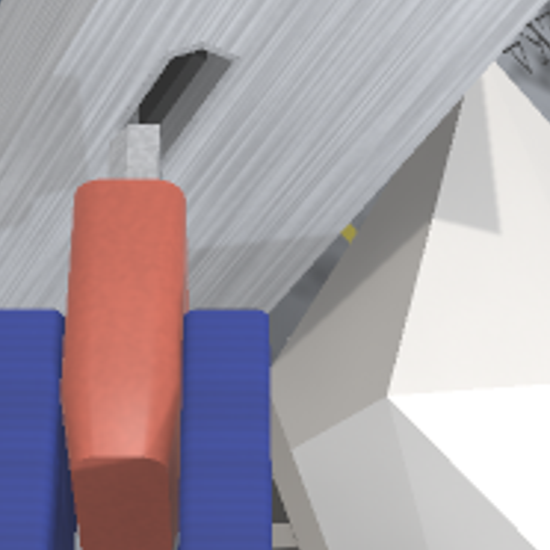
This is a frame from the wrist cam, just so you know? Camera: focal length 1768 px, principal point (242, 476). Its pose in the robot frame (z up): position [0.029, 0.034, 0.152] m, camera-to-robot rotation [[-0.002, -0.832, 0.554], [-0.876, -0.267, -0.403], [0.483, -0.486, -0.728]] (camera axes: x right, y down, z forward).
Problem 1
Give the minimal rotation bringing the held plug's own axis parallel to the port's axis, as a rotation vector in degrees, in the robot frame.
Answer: [0, 0, 0]

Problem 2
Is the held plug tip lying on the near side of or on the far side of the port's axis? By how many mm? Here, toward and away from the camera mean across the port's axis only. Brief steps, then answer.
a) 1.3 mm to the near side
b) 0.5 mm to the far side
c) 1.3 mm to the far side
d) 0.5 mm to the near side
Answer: Tip at (137, 178), port at (171, 103)
Gap along the axis ≈ 8.4 mm
Pushed straight in, it lands at (140, 111)
Its miss has a component of 10.0 px to the far side
Scale that way ≈ 7.87 px/mm
Offset = 10.0 / 7.87 = 1.3 mm
=> c

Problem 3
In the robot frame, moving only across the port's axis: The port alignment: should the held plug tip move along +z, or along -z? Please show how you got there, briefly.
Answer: Move right ≈ 2.9 mm, along [0.00, -0.91, 0.42]
Move to the far side ≈ -1.3 mm, along [0.00, -0.42, -0.91]
z: 2.9 × 0.42 + -1.3 × -0.91 = 2.4 mm
=> +z

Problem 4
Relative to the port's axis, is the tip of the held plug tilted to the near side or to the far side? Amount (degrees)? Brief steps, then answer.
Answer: If it were straight, the held plug would be seen about 47° from end-on
It's seen about 47° from end-on
Its rear end leans 47 - 47 = 0°
=> 0°

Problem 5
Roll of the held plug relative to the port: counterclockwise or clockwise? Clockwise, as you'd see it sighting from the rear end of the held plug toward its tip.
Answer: Counterclockwise

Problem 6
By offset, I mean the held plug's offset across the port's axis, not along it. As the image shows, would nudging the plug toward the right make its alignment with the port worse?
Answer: No

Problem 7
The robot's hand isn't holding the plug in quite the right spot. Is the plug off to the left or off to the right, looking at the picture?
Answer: It's off to the left.

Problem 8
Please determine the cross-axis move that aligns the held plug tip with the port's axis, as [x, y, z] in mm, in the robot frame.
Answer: [0.0, -2.0, 2.4]
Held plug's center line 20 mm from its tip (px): (129, 355)
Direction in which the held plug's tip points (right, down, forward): [0.00, -0.83, 0.55]
